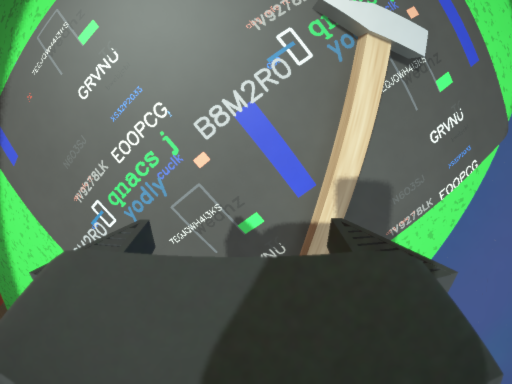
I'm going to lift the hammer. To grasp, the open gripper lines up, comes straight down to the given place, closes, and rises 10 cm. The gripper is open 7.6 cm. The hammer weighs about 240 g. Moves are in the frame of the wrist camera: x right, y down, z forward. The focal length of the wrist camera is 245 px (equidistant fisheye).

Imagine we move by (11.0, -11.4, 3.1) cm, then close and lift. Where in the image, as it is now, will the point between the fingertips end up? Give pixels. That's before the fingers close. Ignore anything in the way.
(403, 53)

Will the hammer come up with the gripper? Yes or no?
Yes

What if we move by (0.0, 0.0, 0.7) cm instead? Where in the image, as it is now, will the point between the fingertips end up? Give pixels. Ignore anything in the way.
(239, 232)

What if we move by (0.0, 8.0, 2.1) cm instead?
(243, 357)

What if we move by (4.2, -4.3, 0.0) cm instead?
(337, 133)

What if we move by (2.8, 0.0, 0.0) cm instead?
(306, 234)

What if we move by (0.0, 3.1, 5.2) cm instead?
(244, 267)

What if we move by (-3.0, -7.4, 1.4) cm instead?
(184, 82)

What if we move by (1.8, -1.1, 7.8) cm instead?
(271, 201)

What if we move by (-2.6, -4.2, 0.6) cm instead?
(183, 137)
